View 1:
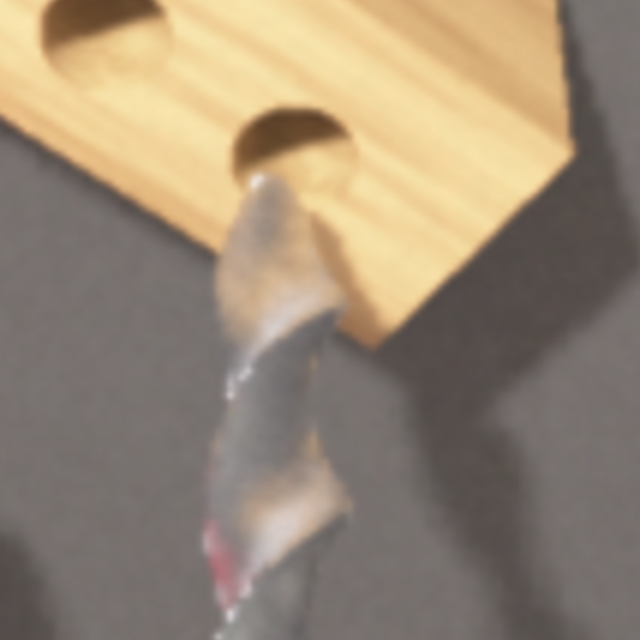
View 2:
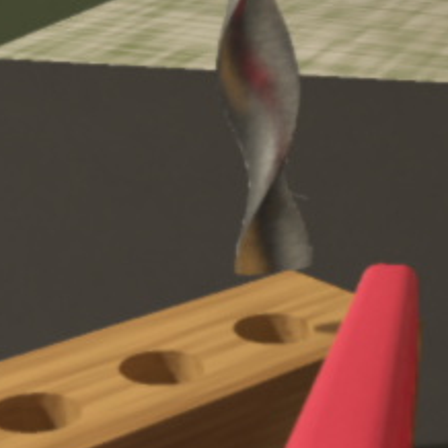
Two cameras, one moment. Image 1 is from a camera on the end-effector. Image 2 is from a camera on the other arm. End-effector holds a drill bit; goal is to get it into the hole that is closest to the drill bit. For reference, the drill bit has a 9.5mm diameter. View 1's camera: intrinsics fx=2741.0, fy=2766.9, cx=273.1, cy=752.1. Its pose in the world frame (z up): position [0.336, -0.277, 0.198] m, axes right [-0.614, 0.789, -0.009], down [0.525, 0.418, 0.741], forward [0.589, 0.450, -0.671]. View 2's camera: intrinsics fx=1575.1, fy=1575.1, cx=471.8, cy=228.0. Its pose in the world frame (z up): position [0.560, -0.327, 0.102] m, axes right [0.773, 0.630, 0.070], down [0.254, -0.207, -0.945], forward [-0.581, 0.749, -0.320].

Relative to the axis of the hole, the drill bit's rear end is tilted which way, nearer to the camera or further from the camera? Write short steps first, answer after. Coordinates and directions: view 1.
Leading end at (282, 229)
30 mm back along its center line: (278, 471)
If it were straight, that would be at (279, 513)
The difference has a component of 39.9 px nearer to the camera
At about 11.5 px/mm, that's 39.9 / 11.5 = 3.5 mm
Its rear end leans asin(3.5 / 30) = 7° that way, so its leading end points further from the camera
Answer: nearer
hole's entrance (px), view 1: (294, 160)
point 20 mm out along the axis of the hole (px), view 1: (293, 333)
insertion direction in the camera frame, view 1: [0.01, -0.74, 0.67]
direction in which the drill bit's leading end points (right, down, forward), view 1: [0.01, -0.66, 0.75]
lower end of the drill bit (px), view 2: (274, 267)
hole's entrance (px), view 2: (273, 328)
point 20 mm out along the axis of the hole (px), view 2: (278, 171)
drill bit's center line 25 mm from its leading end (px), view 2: (256, 61)
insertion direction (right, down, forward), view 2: [-0.07, 0.94, 0.32]
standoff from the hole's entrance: 8.3 mm
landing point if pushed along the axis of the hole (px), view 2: (272, 331)
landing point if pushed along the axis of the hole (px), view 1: (283, 160)
